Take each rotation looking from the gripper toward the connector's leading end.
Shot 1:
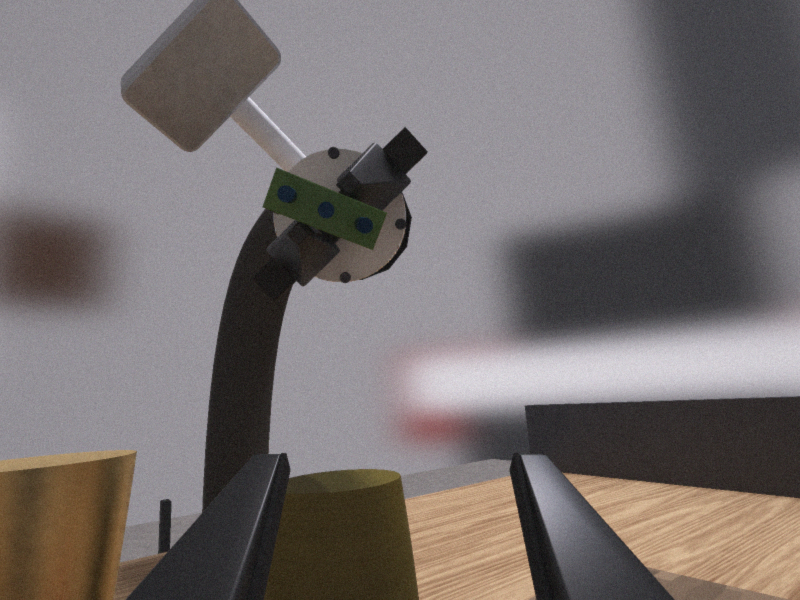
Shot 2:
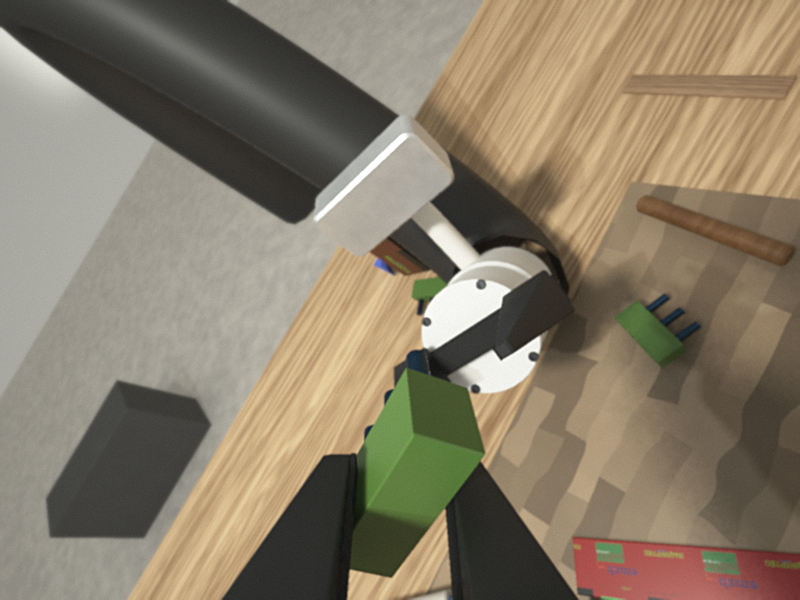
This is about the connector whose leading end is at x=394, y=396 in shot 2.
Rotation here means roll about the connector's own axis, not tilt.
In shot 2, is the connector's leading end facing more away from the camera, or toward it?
away
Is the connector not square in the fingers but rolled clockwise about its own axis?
yes
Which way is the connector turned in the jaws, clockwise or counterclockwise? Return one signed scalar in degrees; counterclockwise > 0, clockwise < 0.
-24.5
